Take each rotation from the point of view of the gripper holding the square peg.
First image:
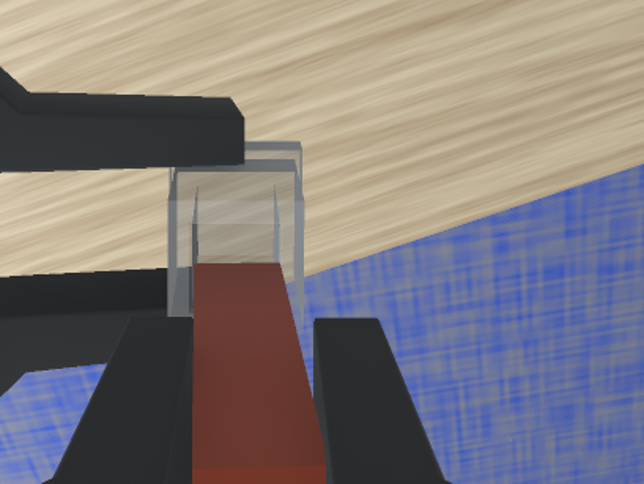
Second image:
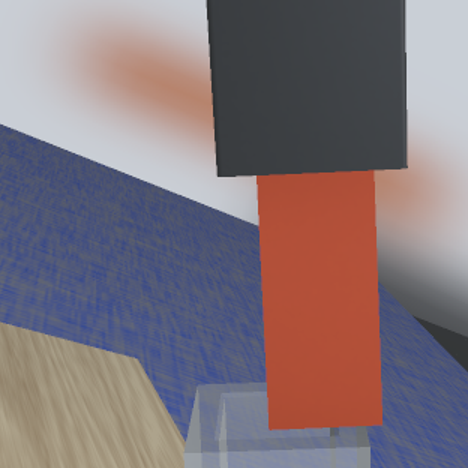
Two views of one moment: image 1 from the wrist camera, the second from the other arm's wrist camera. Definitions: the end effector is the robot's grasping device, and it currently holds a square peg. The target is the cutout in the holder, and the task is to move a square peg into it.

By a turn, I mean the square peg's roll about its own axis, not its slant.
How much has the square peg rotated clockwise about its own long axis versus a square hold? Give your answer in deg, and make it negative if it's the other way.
0.0
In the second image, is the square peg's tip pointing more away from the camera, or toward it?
away
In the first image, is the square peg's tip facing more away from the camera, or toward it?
away
